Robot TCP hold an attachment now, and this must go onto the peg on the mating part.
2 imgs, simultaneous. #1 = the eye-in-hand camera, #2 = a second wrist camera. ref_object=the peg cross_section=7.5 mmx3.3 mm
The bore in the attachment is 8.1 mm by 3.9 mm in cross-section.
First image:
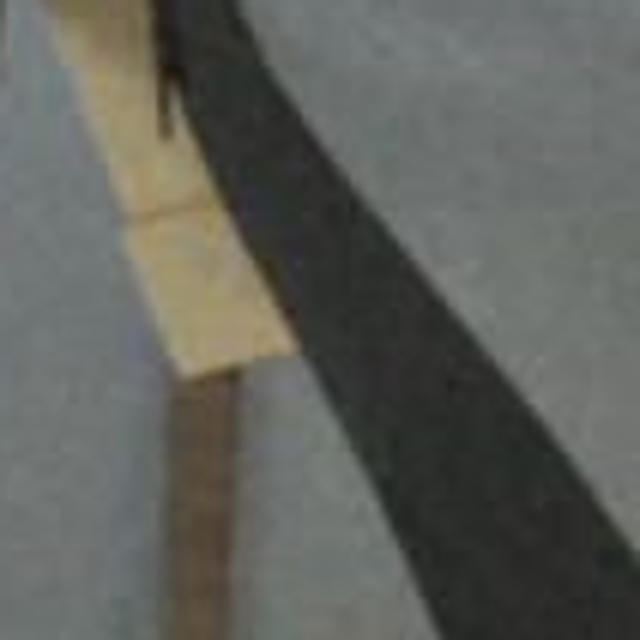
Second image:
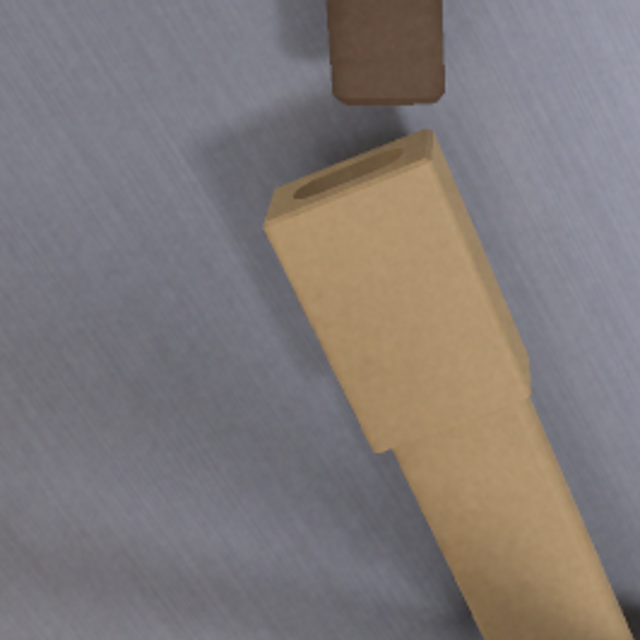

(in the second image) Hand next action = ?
Swing the attachment's rear end 21 deg left, pivoting on its leading end. Move the attachment 3.1 mm right and 1.2 mm farther from the camera. Then push it straight on.

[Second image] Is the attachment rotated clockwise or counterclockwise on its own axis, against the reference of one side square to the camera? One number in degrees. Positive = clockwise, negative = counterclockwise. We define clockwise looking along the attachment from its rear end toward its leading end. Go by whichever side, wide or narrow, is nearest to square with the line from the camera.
-10
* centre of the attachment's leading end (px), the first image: (236, 341)
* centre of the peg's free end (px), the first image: (205, 366)
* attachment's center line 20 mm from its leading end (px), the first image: (171, 175)
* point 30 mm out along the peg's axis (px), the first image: (216, 111)
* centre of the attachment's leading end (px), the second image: (347, 173)
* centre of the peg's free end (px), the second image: (389, 101)
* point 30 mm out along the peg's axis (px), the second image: (411, 510)
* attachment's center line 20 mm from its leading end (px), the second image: (463, 426)
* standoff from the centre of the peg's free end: 4.4 mm
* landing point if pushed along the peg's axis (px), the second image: (343, 106)
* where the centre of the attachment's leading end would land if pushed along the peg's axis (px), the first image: (234, 376)

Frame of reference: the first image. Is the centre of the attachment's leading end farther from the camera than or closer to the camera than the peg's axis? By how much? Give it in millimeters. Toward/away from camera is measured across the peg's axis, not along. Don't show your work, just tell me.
1.2 mm closer
